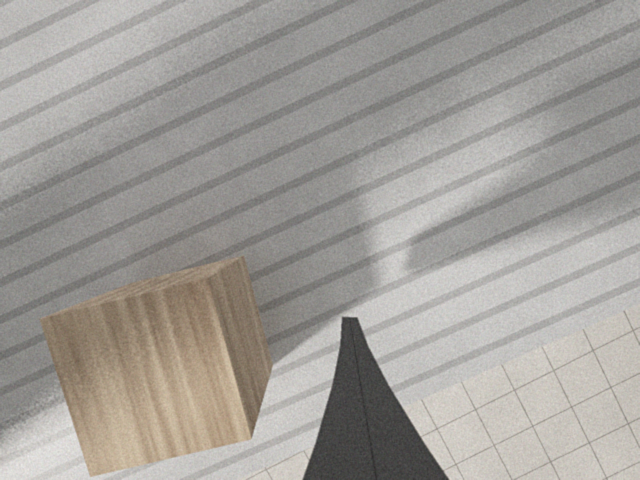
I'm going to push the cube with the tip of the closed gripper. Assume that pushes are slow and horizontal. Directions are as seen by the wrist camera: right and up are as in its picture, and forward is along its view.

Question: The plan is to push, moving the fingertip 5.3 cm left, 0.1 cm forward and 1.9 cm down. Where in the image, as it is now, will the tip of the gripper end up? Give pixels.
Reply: [181, 389]

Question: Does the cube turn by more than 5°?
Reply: Yes
